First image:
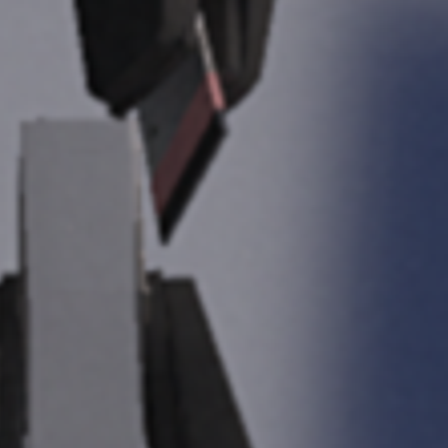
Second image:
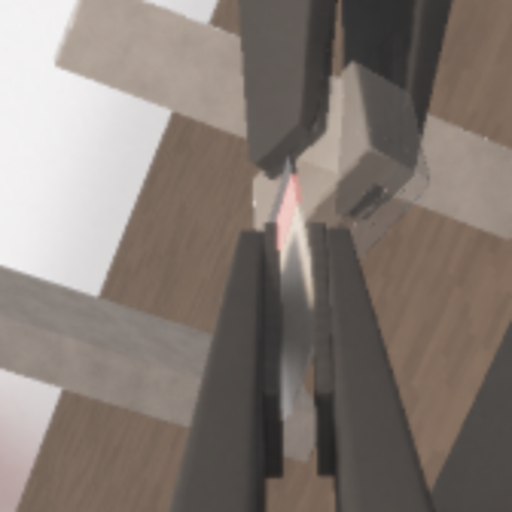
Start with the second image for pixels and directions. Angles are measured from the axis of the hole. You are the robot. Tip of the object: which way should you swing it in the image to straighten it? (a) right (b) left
a
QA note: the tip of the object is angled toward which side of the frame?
Left
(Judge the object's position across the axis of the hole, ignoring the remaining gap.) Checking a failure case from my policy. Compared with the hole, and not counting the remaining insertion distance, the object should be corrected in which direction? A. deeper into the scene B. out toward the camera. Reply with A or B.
A
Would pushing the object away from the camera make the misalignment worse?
No
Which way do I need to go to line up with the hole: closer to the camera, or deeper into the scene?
Deeper into the scene.
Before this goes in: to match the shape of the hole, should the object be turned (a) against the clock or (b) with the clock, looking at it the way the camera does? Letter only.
b
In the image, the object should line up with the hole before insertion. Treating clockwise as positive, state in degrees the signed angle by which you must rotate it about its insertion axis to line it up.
+21°
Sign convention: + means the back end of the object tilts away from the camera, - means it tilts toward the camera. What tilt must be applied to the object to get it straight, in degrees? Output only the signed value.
-4
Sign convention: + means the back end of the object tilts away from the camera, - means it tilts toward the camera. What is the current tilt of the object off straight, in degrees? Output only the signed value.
+4
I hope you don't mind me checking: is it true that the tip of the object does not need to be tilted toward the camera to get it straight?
Yes
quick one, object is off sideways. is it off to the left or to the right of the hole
to the left
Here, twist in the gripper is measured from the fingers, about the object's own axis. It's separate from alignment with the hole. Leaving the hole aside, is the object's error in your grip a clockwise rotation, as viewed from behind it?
Yes
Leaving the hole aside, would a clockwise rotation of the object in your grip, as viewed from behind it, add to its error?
Yes
